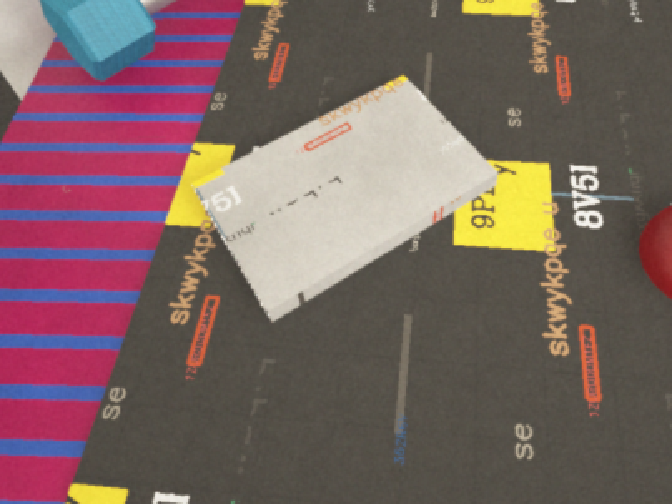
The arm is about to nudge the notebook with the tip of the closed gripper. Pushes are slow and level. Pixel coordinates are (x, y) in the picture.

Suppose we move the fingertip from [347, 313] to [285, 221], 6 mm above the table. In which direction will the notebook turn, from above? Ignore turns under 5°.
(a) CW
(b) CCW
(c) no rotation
a
